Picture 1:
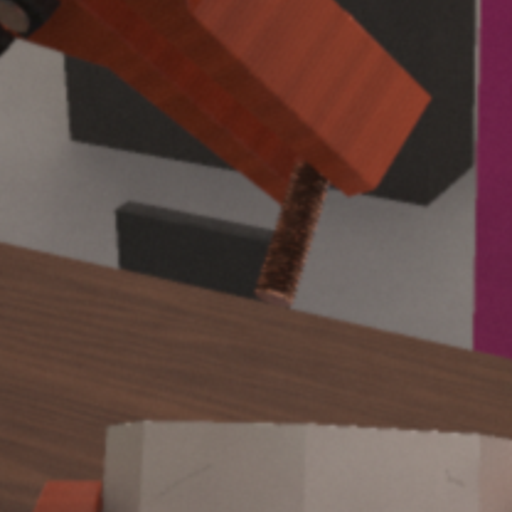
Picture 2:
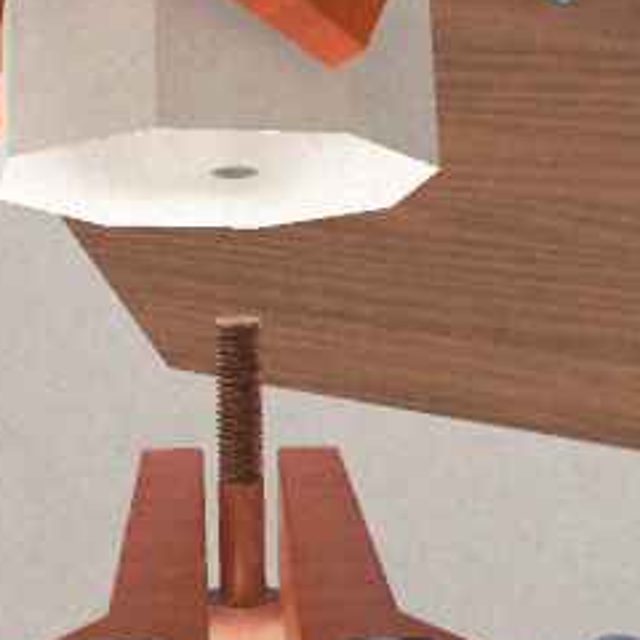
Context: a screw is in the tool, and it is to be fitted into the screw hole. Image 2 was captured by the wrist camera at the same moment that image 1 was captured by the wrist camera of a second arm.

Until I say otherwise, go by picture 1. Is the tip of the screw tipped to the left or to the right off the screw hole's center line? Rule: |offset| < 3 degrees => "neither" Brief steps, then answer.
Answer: Tip at (273, 299)
10 mm back along its center line: (303, 203)
If it were straight, that would be at (278, 195)
The difference has a component of 25.7 px to the right
At about 10.35 px/mm, that's 25.7 / 10.35 = 2.5 mm
Its tail end leans asin(2.5 / 10) = 14° that way, so its tip points to the left
So: Left
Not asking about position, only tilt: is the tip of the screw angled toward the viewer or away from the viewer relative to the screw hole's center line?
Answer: Toward
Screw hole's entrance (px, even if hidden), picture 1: (268, 432)
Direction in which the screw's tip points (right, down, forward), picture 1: [-0.29, 0.90, -0.33]
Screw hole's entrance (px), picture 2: (235, 172)
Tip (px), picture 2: (238, 318)
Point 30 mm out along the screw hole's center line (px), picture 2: (243, 539)
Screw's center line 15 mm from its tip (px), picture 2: (241, 500)
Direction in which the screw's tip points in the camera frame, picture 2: [-0.02, -1.00, 0.04]
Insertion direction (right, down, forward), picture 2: [-0.01, -0.95, 0.32]
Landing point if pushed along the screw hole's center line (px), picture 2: (235, 172)
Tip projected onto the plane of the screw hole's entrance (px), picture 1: (267, 432)
